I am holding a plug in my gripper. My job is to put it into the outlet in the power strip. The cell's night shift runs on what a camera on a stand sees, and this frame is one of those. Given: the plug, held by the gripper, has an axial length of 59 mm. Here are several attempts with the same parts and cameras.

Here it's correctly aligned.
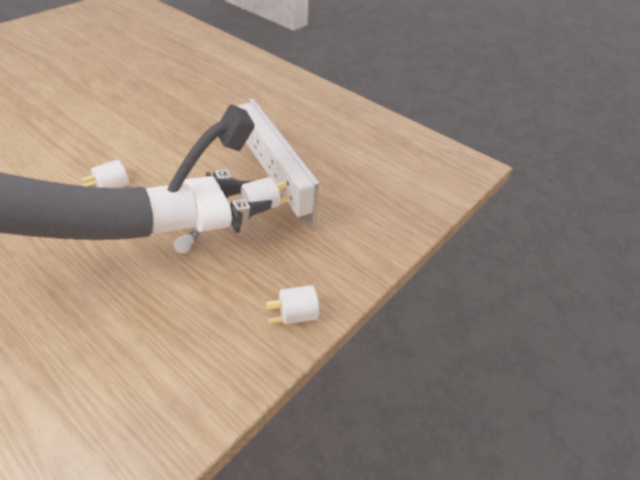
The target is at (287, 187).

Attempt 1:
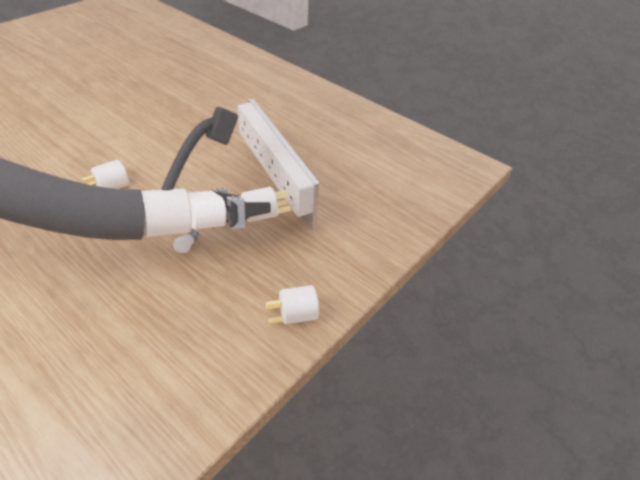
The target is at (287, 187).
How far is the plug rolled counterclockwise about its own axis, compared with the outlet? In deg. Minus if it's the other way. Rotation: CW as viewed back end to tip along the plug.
18
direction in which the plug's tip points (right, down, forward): [0.95, -0.22, 0.20]
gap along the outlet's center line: 9.5 mm

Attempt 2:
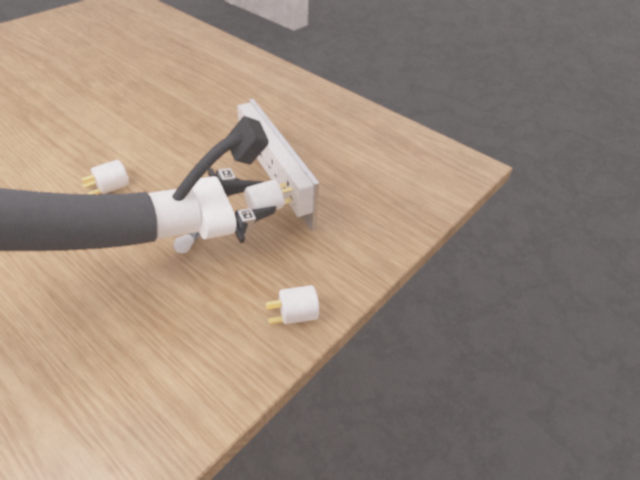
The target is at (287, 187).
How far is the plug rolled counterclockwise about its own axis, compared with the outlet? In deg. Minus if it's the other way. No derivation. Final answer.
-37
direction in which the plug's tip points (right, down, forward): [0.89, -0.31, 0.34]
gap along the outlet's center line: 1.9 mm

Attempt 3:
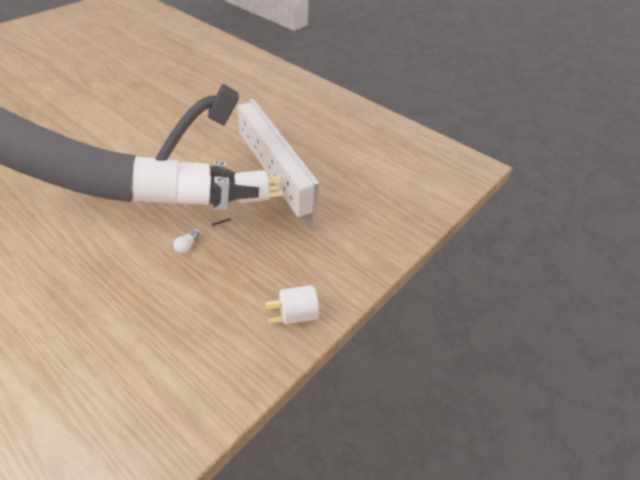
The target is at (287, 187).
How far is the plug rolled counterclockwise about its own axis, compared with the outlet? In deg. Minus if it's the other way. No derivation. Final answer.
19
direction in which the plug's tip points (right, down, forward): [0.98, -0.12, 0.18]
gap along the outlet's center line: 10.5 mm

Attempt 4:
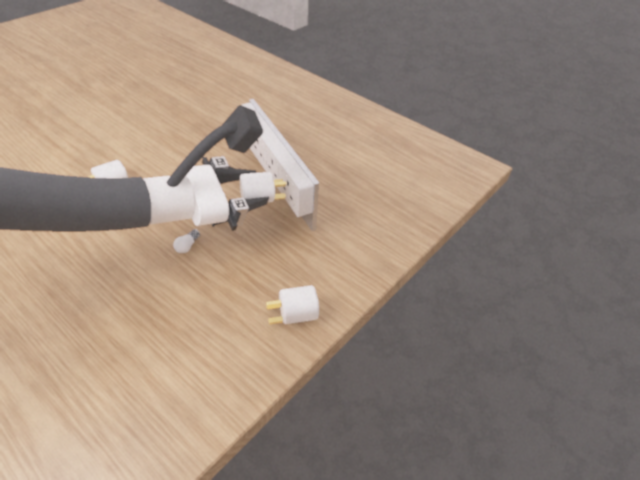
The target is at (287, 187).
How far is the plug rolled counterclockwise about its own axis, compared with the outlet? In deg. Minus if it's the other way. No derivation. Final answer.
-28
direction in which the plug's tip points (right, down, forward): [0.96, -0.11, 0.24]
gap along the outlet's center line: 4.2 mm

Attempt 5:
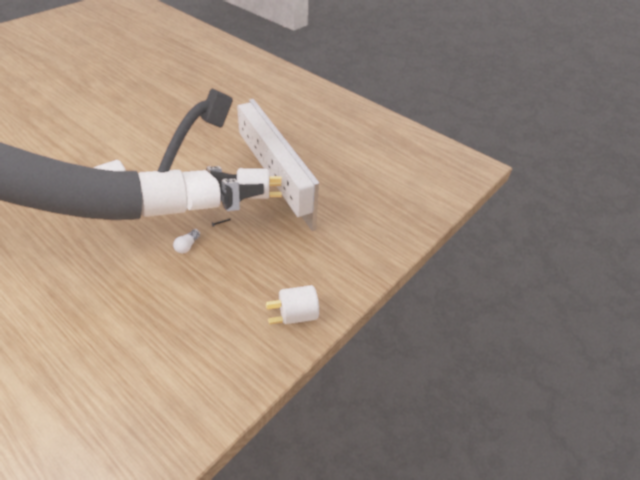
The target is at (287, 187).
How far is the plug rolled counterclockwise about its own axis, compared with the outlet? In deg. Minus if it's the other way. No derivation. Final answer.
-3
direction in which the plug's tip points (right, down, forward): [0.99, -0.01, 0.11]
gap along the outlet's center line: 5.4 mm
